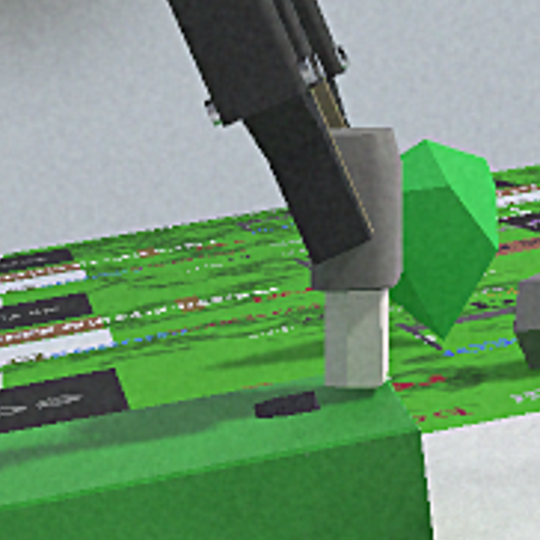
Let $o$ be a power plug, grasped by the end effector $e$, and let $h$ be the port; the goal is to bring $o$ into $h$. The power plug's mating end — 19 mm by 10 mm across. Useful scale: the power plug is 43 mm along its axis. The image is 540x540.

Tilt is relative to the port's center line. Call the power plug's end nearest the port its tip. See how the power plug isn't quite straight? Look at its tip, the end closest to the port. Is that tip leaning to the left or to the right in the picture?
Left
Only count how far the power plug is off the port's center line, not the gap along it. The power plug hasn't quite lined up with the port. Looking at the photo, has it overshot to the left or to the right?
It has overshot to the right.
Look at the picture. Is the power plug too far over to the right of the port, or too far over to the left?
right
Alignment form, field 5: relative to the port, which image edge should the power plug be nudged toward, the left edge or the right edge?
Left edge
